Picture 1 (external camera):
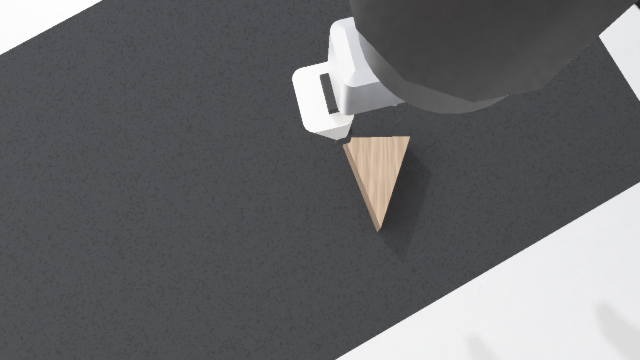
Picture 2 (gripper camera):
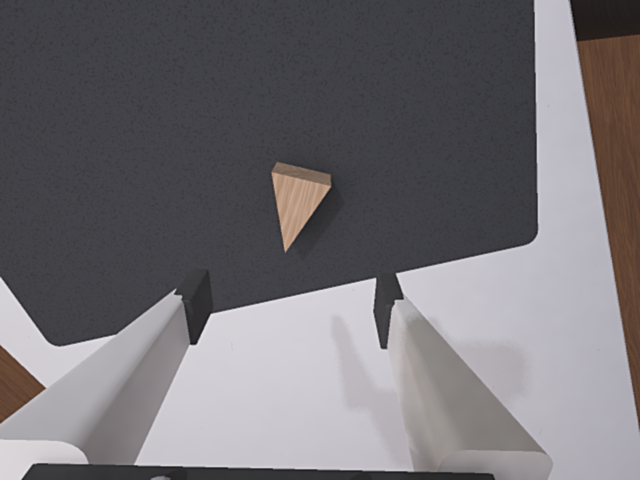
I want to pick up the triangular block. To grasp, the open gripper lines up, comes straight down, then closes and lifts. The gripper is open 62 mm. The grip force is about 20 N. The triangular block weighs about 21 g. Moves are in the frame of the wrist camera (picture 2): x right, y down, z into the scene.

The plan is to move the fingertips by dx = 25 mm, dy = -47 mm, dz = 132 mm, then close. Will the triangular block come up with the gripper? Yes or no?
No

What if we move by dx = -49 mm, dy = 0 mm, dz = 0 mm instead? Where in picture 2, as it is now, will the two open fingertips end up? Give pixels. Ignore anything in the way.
(82, 289) and (245, 293)

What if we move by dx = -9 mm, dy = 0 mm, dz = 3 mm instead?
(191, 288) and (351, 292)

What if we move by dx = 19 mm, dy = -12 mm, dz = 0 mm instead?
(261, 257) and (423, 260)

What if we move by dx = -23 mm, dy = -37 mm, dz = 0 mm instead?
(152, 193) and (315, 197)
